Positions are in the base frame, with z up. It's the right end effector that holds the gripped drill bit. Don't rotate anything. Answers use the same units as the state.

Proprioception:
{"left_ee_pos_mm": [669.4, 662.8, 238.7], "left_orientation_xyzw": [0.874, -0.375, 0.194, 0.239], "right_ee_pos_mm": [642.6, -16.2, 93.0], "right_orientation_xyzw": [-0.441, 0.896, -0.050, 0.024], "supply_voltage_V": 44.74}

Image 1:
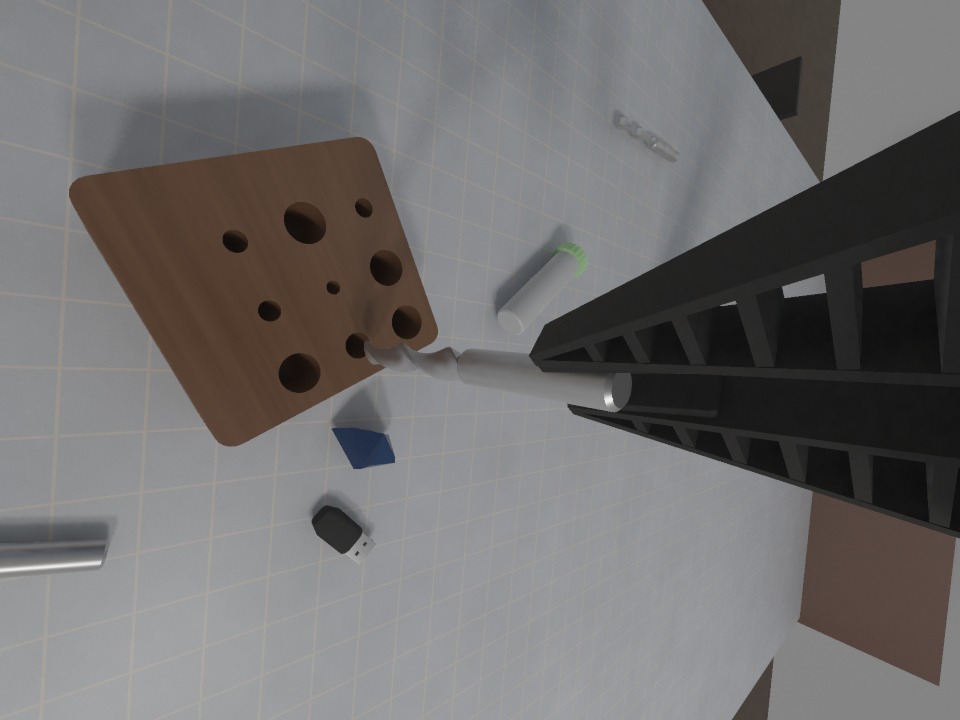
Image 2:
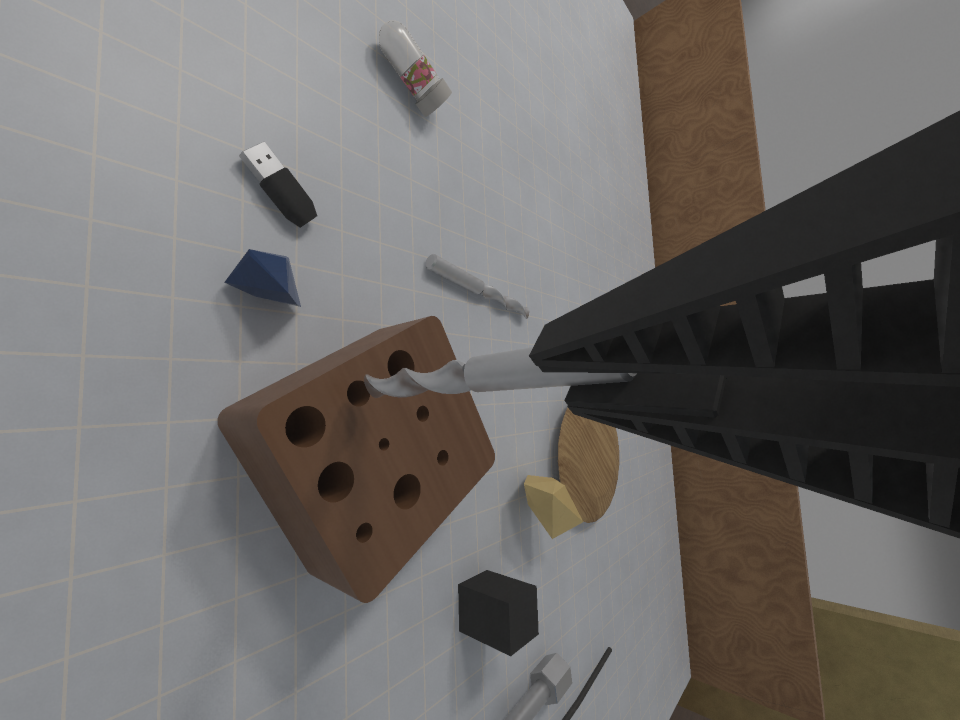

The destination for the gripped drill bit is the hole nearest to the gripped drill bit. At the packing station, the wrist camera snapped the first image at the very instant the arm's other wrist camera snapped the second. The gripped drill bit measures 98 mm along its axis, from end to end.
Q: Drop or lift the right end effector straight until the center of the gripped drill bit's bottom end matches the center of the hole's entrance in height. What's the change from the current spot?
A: [0.0, 0.0, -9.9]
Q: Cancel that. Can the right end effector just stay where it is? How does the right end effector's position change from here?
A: [0.0, 0.0, 0.0]
